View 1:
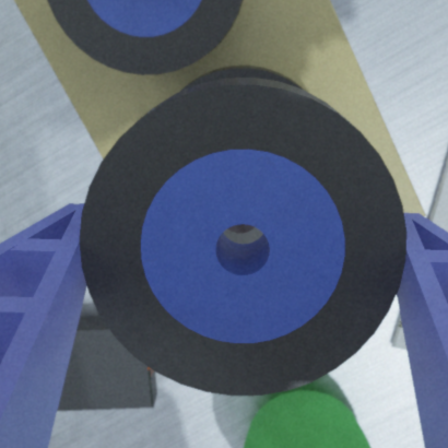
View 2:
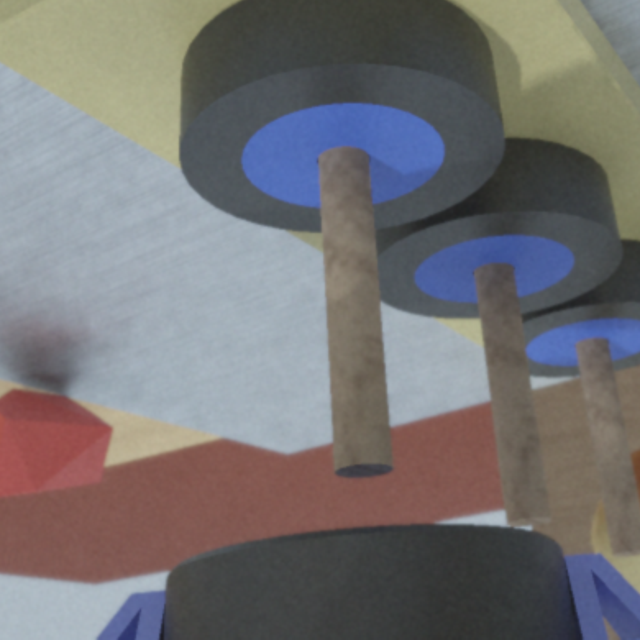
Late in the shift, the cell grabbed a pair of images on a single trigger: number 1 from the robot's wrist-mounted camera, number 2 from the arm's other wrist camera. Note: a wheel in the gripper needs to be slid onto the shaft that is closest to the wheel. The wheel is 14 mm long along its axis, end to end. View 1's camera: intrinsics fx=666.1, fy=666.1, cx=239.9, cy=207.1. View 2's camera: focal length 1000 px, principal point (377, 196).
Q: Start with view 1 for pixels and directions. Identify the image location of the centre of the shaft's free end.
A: (240, 213)
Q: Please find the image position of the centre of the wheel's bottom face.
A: (243, 221)
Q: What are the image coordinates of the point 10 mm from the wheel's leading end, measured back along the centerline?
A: (242, 241)
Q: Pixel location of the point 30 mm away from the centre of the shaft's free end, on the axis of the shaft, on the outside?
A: (237, 276)
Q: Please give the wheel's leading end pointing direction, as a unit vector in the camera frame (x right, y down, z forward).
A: [0.01, -0.26, 0.97]
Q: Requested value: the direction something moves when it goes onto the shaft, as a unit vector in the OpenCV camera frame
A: [0.01, -0.26, 0.97]
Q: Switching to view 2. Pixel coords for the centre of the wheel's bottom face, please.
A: (365, 561)
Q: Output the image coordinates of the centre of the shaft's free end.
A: (363, 471)
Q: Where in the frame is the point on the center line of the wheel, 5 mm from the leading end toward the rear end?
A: (368, 609)
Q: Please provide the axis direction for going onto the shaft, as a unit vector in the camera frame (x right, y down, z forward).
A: [-0.07, -0.88, 0.48]
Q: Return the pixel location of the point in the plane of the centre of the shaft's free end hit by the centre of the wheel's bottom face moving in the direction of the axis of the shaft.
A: (359, 474)
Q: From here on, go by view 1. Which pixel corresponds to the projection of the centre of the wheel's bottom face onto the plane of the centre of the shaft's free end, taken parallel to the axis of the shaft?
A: (243, 205)
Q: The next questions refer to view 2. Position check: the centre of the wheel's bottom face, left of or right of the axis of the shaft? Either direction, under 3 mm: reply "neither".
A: neither
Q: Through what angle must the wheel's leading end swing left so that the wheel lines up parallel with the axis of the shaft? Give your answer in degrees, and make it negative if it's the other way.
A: 0
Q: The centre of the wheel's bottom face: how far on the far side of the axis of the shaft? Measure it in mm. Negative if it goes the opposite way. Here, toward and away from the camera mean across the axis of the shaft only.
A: 1.5
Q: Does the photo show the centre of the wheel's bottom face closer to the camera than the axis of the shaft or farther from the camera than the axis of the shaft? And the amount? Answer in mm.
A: 1.5 mm farther
